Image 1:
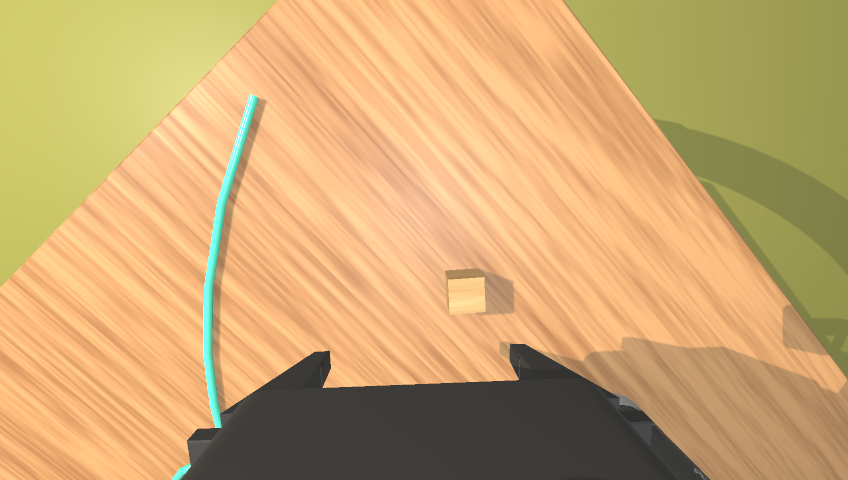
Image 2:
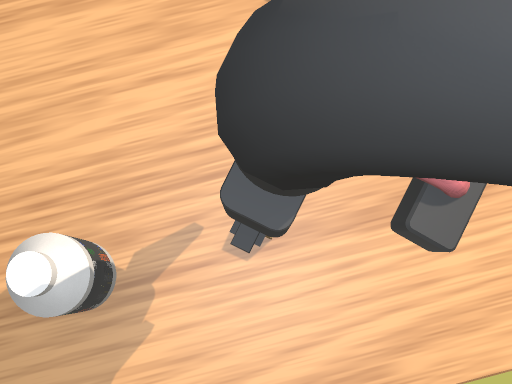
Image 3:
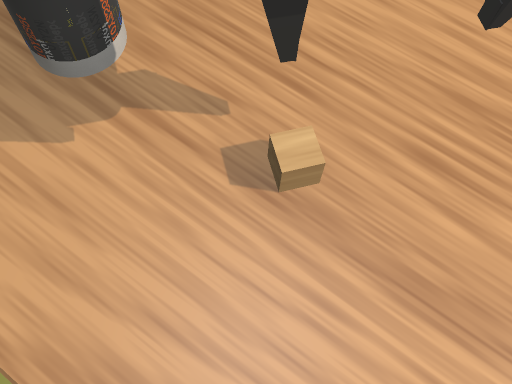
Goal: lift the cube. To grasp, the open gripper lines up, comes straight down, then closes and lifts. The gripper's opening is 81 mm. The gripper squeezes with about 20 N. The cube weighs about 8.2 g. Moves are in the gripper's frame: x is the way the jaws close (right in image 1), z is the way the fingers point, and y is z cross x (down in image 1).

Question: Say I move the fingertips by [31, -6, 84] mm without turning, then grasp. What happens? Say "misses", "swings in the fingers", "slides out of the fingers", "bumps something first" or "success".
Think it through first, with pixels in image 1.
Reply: Open fingertips: [404, 288] and [522, 284]
Their height above the table: 13 mm
Way in: clear.
The fingers overlap it by 11 mm from their tips.
Width at the pads: 23 mm
Once gripped, the pads press on it head-on.
Weight: about 8.2 g
Center of mass: [464, 290], 3 mm horizontally from the middle of where it's gripped
The pads can hold that.
Answer: success
